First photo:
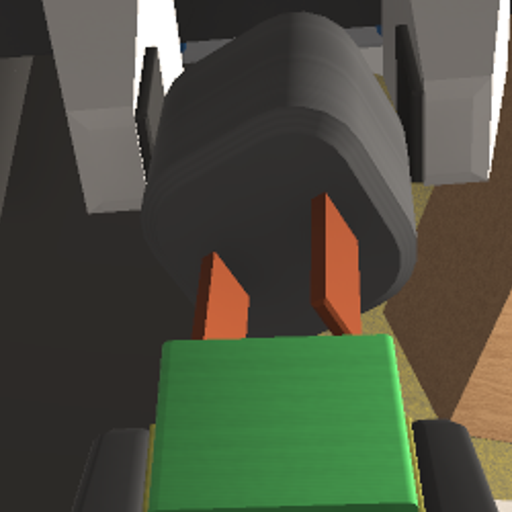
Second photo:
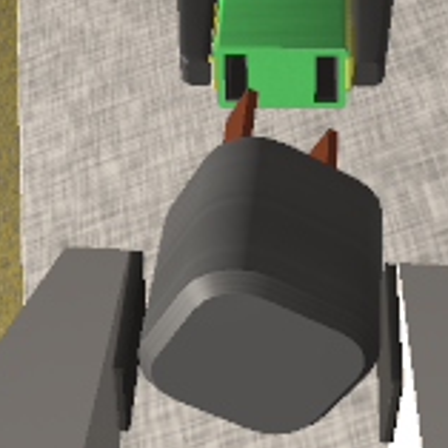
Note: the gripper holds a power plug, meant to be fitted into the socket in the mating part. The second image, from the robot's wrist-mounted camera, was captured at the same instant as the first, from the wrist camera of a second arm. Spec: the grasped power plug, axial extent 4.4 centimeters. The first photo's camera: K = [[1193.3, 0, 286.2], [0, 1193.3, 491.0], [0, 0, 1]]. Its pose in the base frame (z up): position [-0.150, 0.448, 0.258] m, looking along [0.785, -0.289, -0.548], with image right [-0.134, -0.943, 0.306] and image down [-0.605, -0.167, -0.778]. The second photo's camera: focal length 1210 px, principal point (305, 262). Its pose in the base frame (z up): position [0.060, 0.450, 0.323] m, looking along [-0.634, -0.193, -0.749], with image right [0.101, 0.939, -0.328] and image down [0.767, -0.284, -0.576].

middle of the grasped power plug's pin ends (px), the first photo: (274, 359)
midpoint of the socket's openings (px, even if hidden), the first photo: (279, 389)
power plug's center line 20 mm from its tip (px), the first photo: (279, 238)
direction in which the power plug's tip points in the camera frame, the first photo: [-0.02, 0.69, -0.73]
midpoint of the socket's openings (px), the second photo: (281, 78)
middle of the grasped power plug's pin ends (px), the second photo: (282, 123)
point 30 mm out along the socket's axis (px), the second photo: (275, 225)
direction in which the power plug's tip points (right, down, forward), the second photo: [0.06, -0.71, 0.71]
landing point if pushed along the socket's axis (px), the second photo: (284, 91)
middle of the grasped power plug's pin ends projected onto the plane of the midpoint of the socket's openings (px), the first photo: (275, 411)
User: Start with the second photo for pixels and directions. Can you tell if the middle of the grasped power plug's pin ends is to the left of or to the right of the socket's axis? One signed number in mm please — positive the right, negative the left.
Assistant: 0.5
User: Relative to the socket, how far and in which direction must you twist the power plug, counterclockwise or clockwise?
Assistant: Twist it 31° counterclockwise.
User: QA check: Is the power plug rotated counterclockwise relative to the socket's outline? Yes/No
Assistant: No
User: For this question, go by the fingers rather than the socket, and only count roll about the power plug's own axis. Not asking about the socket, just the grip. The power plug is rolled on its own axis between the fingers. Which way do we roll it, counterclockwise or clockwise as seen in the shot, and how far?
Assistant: Counterclockwise, 27°
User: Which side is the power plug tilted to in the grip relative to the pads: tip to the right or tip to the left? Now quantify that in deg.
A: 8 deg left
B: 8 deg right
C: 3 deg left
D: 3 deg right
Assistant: D
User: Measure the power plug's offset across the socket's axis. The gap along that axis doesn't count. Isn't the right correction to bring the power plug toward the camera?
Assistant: Yes
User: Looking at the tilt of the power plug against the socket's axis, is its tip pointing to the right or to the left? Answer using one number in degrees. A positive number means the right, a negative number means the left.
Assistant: 3
